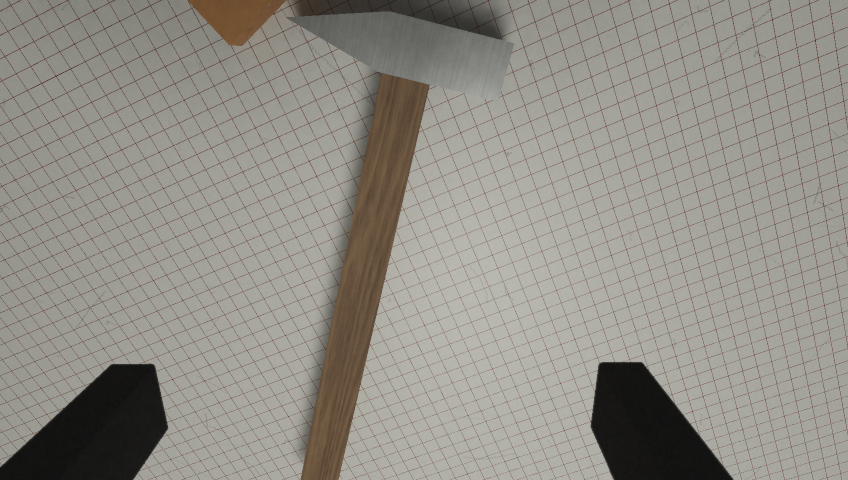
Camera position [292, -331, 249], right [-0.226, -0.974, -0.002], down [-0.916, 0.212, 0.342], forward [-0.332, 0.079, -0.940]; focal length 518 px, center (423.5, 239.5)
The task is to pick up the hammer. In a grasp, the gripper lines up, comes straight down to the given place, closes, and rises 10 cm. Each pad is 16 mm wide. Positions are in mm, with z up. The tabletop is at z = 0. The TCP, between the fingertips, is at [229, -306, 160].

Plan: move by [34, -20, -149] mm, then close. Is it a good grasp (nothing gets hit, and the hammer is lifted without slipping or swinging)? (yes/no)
yes
